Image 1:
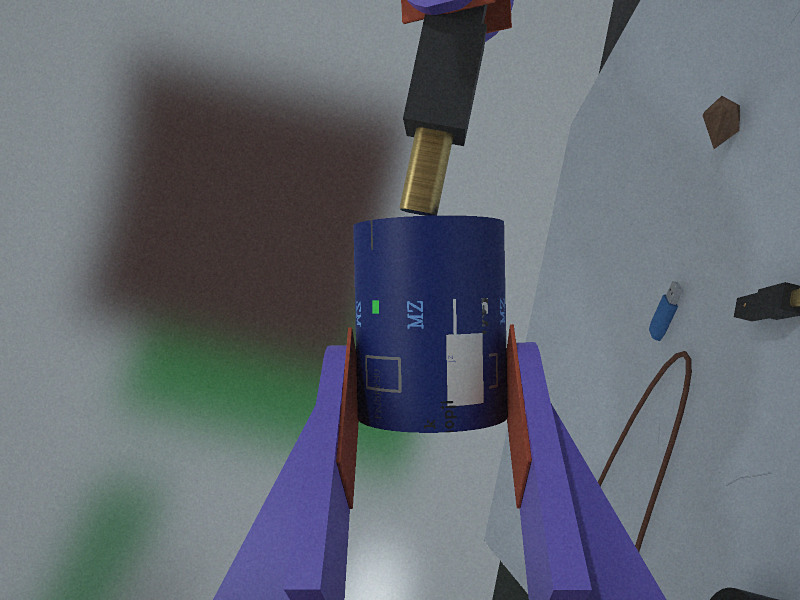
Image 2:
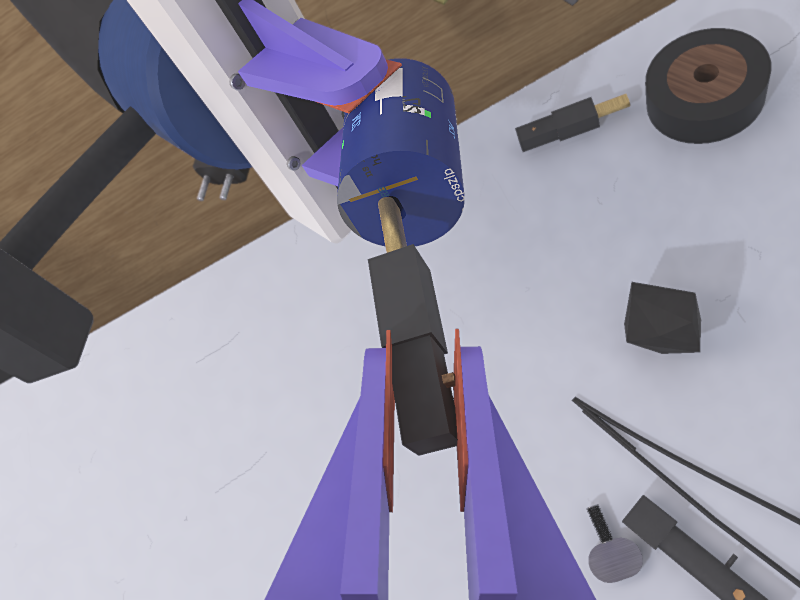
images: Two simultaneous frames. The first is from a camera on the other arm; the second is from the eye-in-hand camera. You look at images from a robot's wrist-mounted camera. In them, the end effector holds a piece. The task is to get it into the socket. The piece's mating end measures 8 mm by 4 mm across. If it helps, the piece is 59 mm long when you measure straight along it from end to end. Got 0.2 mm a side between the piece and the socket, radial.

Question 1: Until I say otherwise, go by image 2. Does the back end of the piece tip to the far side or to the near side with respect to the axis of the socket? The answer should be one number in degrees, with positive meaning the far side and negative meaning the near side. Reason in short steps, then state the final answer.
If it were straight, the piece would be seen about 42° from end-on
It's seen about 52° from end-on
Its back end leans 52 - 42 = 10° to the far side, so its leading end points to the near side
Answer: 10
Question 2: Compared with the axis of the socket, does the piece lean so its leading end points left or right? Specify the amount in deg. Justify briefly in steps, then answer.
Leading end at (388, 206)
50 mm back along its center line: (425, 400)
If it were straight, that would be at (387, 383)
The difference has a component of 38.9 px right
At about 5.09 px/mm, that's 38.9 / 5.09 = 7.6 mm
Its back end leans asin(7.6 / 50) = 9° that way, so its leading end points left
Answer: Left, 9°
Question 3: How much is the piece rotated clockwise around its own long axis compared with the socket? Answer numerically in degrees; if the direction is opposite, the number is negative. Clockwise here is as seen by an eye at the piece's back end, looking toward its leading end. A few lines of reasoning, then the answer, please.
Across its leading end, its midline runs from (381, 208) to (396, 203)
Matched to the socket, that would run from (381, 209) to (396, 203)
So it's rolled about 2° clockwise
Answer: 2
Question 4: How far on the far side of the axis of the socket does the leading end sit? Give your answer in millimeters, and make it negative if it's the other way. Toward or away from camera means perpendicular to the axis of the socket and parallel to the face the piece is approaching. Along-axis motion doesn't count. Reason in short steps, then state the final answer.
Image 2: leading end at (388, 206), socket at (394, 208)
Image 1: leading end at (417, 212), socket at (432, 223)
Let g be the gap along the axis, d the offset away from image 2's camera, and s the offset to the right in image 2
s ≈ -1.2 mm
In image 2 it looks -0.6 mm out along the axis: 0.67 g + 0.74 d = -0.6
In image 1 it looks 2.3 mm out along the axis: 0.99 g + 0.04 d - 0.1 s = 2.3
Solving: g = 2.3 mm, d = -2.9 mm
Answer: -2.9
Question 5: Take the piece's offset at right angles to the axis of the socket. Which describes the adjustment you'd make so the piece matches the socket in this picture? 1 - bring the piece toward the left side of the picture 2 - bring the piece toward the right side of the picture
2
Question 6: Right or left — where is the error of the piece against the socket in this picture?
Left
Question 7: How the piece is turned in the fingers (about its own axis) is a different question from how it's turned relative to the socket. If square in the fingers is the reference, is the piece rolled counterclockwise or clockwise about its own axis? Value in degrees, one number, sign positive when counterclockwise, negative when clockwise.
17
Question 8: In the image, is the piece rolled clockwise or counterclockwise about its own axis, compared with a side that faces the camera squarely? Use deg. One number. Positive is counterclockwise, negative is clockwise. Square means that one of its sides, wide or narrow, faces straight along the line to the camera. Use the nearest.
14
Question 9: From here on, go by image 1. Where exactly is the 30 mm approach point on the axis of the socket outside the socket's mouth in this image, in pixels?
(429, 76)
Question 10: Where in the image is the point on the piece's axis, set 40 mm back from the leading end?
(456, 26)
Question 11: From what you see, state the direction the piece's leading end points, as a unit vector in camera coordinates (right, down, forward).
[-0.20, 0.98, -0.05]
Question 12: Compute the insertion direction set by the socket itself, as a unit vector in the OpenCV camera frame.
[0.02, 1.00, 0.01]
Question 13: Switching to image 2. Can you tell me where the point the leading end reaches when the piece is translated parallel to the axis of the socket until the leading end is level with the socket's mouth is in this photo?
(389, 199)
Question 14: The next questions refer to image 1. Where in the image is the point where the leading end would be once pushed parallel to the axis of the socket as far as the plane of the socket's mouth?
(418, 223)
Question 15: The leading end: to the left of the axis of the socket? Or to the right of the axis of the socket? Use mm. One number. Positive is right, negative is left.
-3.0
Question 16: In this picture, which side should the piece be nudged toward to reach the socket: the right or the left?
It should be nudged toward the right.
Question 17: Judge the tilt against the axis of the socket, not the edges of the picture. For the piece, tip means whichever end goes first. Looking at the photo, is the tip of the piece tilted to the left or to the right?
To the left.
